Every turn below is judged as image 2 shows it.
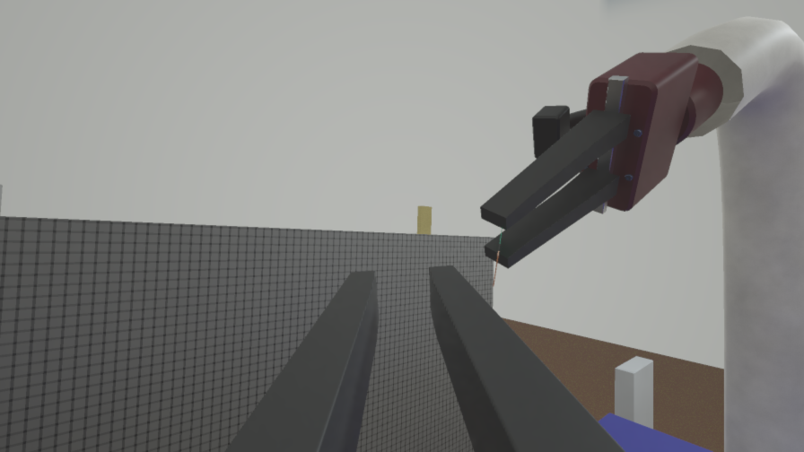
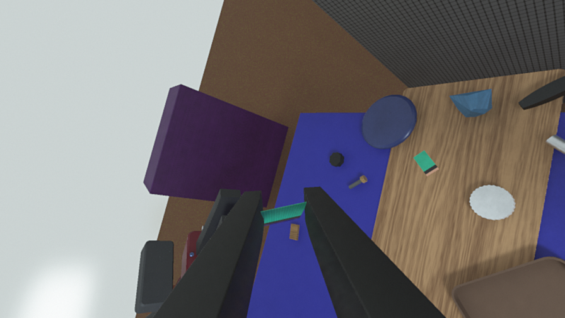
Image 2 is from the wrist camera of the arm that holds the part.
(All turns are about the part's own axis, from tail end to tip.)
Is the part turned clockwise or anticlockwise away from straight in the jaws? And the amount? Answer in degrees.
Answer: anticlockwise, 8.8°
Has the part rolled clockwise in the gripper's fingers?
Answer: no
